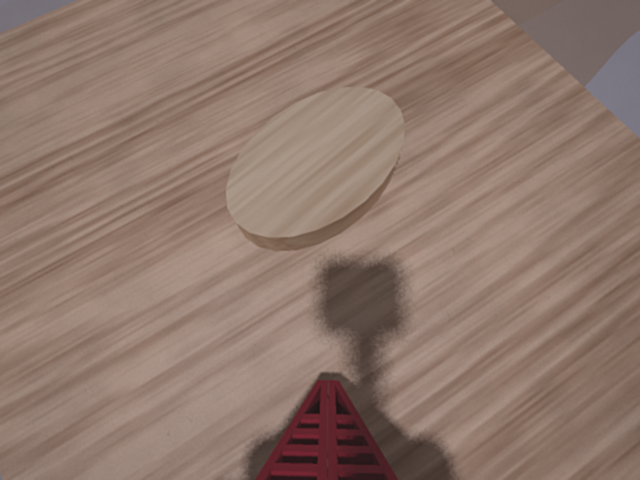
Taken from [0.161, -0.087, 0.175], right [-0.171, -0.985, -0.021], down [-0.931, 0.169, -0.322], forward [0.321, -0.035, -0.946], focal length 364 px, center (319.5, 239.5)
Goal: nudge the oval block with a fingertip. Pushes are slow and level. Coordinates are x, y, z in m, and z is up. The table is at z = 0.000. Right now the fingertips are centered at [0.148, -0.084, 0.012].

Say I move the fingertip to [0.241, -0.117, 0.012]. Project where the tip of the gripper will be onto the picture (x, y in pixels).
[357, 185]

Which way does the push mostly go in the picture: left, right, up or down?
up

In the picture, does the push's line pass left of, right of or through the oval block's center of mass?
Right of it

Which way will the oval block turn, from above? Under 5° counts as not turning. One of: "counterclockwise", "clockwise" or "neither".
counterclockwise
